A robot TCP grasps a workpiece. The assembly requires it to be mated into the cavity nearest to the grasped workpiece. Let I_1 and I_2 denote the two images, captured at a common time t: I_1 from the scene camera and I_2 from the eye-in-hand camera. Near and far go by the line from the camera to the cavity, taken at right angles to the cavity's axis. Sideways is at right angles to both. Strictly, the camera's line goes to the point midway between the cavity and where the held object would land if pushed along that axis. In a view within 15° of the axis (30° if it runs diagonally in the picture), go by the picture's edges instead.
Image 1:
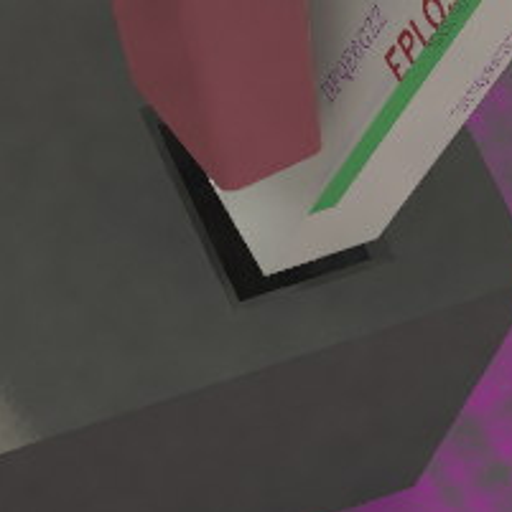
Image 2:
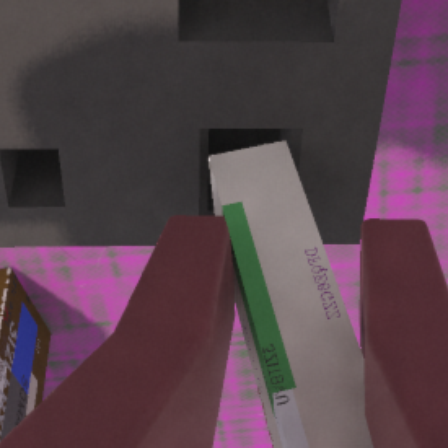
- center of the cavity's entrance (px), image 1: x=265, y=183
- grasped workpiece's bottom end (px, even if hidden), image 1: x=269, y=177
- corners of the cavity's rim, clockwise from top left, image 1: x=158, y=116, x=288, y=76, x=375, y=251, x=242, y=294
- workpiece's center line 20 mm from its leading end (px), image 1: x=363, y=34
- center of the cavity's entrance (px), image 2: x=248, y=178
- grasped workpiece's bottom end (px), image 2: x=249, y=184
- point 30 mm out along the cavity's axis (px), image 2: x=257, y=359
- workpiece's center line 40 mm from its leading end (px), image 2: x=326, y=437
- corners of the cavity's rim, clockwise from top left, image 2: x=209, y=135, x=293, y=135, x=285, y=217, x=207, y=217
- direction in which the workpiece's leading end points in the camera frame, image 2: [-0.24, -0.64, 0.73]
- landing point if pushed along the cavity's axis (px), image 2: x=248, y=178
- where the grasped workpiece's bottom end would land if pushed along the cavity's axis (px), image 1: x=266, y=184
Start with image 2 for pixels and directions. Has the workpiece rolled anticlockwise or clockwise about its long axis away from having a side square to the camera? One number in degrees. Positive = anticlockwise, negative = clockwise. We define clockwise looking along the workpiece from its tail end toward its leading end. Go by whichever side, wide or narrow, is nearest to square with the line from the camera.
-8
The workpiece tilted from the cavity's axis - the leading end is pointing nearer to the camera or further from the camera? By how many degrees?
nearer, 1°
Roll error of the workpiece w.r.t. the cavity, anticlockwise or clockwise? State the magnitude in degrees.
anticlockwise, 5°
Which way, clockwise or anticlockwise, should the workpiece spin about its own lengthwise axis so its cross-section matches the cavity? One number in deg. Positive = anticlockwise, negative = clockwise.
-5
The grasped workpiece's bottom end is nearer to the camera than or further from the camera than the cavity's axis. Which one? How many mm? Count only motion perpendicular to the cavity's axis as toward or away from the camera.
0 mm
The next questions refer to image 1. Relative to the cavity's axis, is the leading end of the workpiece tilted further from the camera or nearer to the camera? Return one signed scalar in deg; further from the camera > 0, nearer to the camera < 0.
-7
